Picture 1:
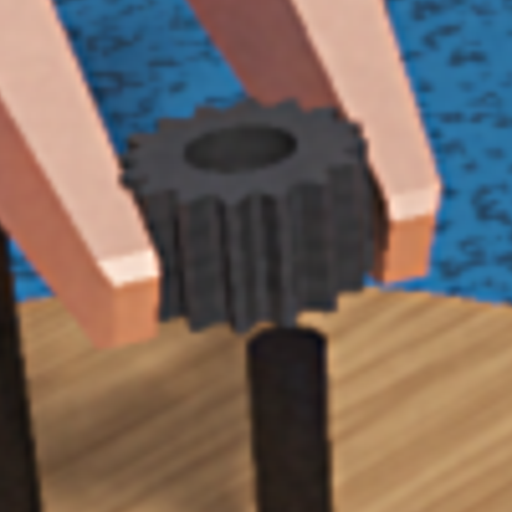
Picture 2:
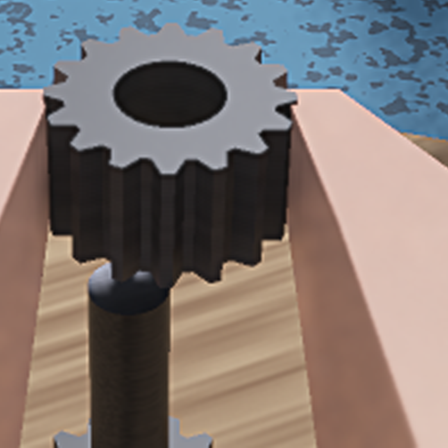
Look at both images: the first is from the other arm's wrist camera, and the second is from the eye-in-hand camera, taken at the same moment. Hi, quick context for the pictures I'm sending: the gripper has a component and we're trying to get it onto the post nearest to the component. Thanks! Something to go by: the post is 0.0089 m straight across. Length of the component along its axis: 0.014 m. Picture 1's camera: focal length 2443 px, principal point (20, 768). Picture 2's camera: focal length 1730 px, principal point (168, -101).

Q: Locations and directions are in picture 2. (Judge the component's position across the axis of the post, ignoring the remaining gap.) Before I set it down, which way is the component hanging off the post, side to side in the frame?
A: Right
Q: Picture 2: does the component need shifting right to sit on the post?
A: no
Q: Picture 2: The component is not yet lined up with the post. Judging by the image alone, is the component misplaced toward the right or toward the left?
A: Toward the right
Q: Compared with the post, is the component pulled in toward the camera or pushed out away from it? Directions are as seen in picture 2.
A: Pushed out
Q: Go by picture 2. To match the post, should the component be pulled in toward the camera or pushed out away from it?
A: Pulled in
